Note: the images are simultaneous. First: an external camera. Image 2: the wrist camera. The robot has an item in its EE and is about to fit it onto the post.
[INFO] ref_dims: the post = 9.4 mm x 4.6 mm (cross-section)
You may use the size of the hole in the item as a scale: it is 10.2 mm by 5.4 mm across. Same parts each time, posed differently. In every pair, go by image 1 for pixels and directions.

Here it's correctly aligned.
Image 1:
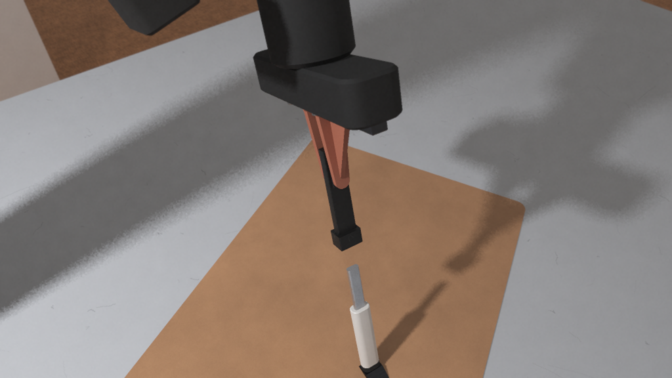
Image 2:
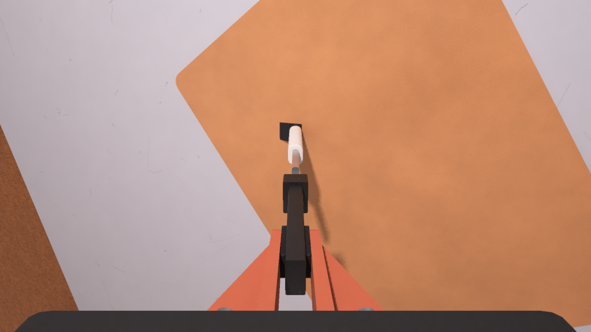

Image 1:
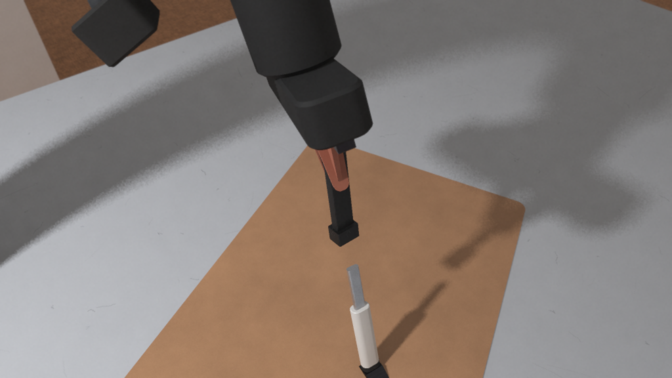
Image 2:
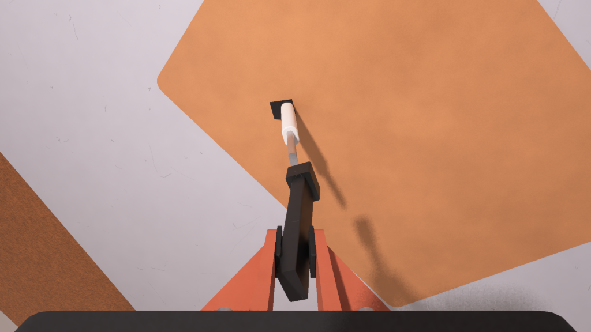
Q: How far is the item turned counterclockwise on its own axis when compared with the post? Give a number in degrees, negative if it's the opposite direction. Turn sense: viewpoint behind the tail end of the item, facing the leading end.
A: +6.0
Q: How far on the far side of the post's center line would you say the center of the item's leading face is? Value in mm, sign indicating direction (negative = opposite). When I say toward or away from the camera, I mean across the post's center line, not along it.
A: +4
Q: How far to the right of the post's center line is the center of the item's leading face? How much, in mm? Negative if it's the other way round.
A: -2
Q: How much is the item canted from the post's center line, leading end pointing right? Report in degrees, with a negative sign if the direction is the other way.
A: -2.8
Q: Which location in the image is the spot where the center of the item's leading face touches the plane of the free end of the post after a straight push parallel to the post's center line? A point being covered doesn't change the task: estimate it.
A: (349, 264)

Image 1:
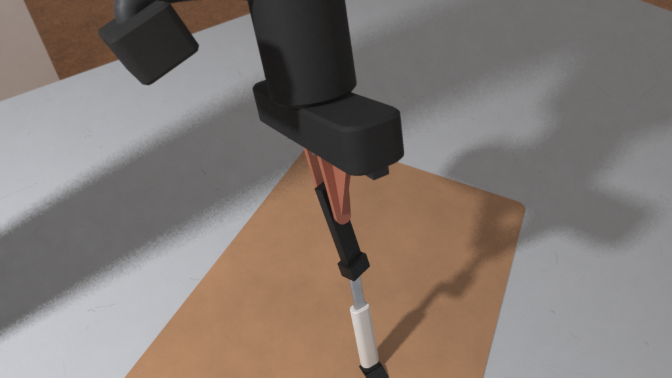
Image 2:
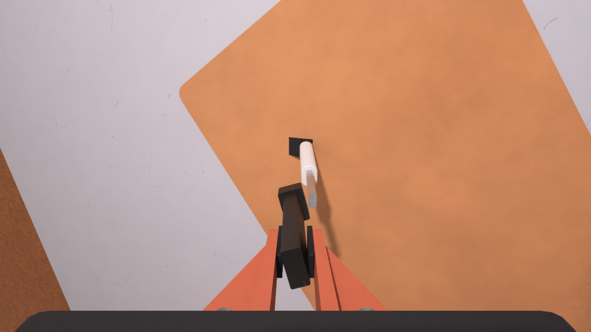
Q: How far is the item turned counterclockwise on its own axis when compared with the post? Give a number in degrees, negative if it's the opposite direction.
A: +14.9
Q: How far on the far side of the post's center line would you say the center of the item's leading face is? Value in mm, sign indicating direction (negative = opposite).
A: -11
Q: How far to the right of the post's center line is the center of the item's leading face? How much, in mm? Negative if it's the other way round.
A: +2
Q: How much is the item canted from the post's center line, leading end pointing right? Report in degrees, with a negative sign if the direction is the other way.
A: +7.0
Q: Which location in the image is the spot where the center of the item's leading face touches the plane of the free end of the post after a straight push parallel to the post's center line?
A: (357, 276)

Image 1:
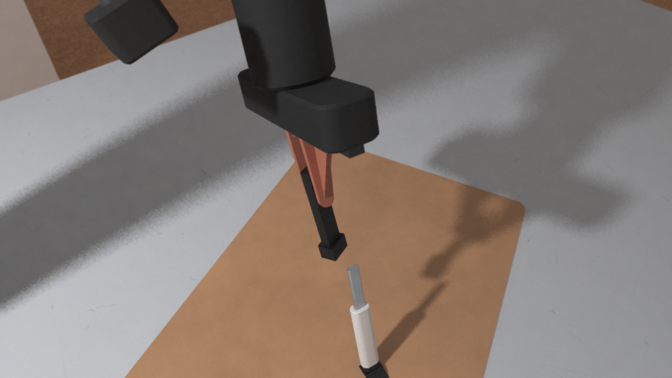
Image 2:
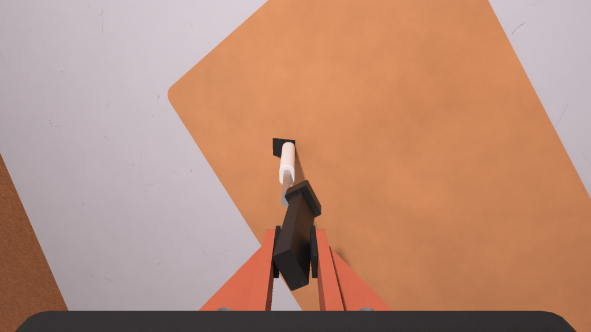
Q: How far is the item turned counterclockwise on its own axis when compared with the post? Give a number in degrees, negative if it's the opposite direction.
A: +27.6
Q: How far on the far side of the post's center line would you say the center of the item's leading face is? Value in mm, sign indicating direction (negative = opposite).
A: +7
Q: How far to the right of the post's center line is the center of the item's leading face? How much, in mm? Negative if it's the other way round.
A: -11
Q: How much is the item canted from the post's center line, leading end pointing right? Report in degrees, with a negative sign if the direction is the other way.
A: +3.6
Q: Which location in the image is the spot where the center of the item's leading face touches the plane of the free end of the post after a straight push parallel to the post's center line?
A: (337, 264)

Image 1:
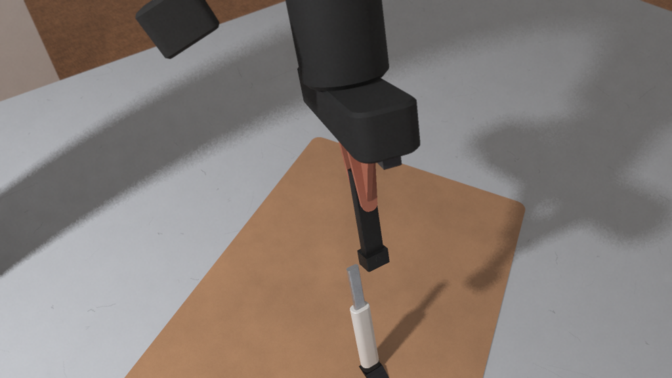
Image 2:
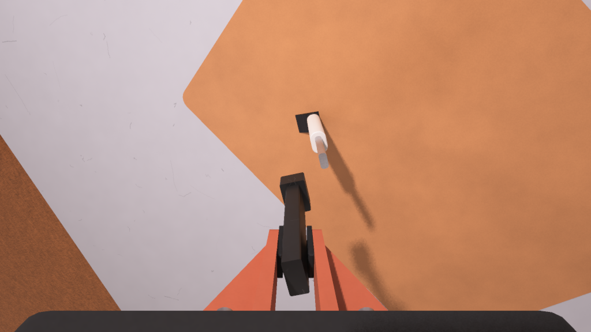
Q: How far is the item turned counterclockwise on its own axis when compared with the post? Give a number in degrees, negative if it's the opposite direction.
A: -1.1
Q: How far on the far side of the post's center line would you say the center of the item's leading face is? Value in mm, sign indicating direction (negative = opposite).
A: -13
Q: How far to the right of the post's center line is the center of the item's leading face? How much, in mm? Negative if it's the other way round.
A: +16
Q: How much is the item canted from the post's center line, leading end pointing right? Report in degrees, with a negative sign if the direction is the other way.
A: -0.1
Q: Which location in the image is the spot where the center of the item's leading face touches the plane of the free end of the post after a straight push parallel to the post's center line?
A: (376, 274)
